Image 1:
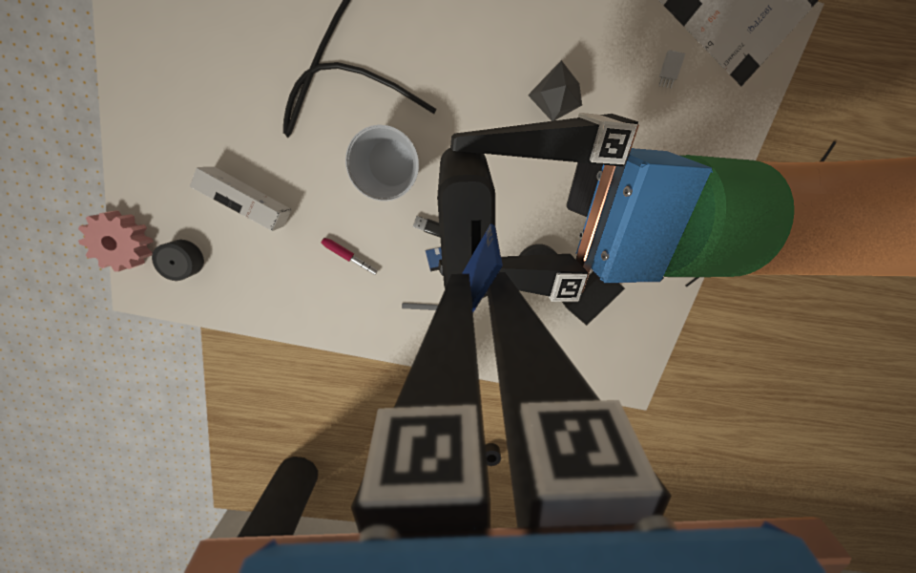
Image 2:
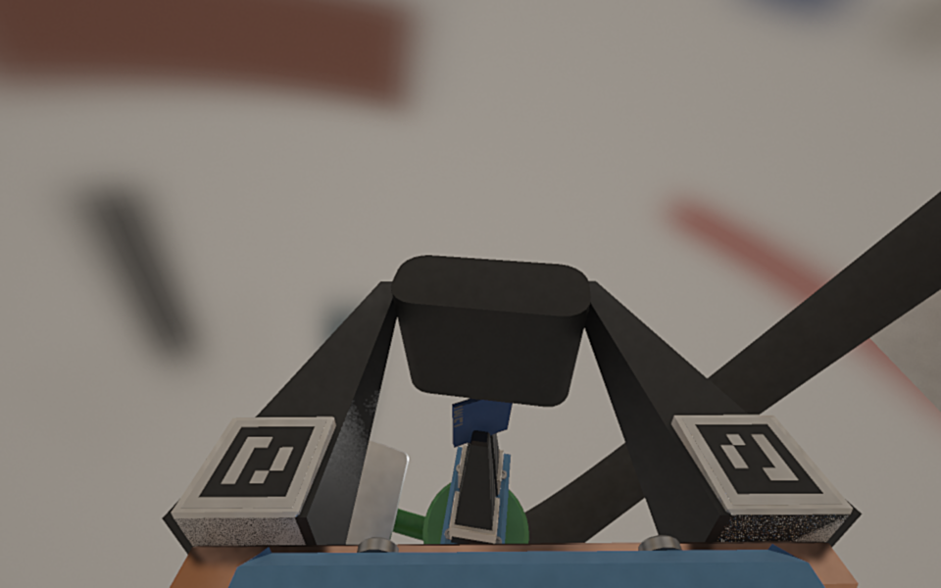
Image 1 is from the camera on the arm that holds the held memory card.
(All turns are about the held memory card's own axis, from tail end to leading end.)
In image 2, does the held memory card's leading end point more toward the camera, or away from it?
toward
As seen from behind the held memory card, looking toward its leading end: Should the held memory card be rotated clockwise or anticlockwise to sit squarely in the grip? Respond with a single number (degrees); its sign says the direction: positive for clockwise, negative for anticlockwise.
-28
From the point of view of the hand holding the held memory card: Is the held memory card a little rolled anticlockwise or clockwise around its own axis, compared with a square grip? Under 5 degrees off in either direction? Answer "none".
clockwise
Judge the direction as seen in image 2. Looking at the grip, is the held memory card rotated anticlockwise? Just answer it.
yes
